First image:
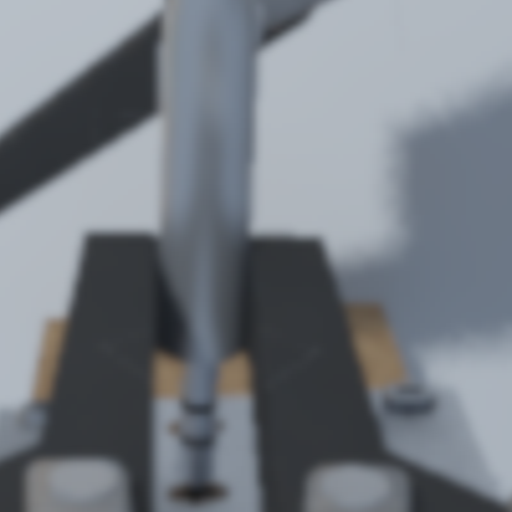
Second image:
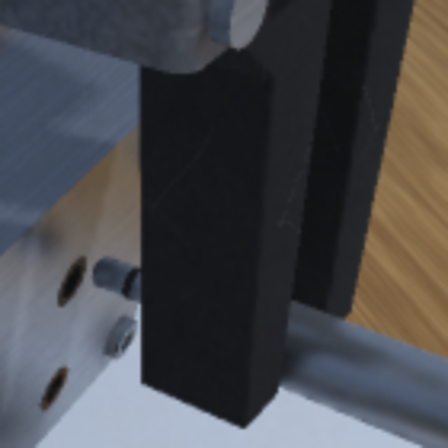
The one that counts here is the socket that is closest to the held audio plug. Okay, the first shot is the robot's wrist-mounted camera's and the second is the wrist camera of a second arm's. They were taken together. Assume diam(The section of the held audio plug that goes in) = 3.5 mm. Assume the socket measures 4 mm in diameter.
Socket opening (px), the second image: (72, 281)
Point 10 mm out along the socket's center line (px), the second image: (151, 321)
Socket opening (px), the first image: (198, 493)
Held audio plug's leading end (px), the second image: (98, 269)
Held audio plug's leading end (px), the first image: (196, 478)
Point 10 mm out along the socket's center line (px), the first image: (193, 392)
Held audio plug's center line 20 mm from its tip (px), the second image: (266, 336)
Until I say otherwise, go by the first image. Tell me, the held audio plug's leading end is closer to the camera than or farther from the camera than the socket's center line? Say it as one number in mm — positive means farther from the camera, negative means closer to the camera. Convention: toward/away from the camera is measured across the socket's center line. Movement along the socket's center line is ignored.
-3.3
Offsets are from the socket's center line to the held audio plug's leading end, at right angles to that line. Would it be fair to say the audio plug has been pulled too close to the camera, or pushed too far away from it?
pulled
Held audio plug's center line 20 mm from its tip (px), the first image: (203, 283)
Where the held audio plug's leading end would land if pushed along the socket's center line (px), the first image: (197, 507)
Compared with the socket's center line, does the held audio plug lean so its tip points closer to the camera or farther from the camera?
Farther
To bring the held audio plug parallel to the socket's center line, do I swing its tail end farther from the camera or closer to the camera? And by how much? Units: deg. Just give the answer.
9° farther
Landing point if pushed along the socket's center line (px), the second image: (76, 258)
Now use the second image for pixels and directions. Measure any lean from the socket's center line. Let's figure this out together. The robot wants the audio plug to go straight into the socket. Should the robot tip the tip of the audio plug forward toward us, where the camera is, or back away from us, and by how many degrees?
Forward toward us, 10 degrees.
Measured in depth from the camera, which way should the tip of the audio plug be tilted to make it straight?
Toward the camera
